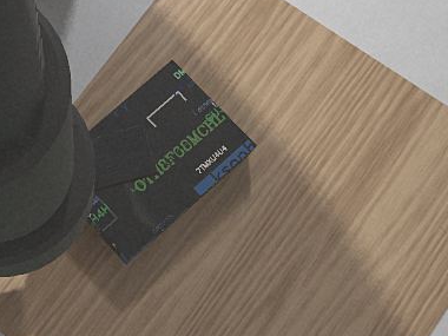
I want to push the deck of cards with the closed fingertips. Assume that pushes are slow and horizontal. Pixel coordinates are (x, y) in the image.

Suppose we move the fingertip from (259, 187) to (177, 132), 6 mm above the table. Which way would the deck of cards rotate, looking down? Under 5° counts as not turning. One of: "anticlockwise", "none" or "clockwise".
anticlockwise

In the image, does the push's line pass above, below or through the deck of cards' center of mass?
Above it

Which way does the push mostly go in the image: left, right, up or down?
left
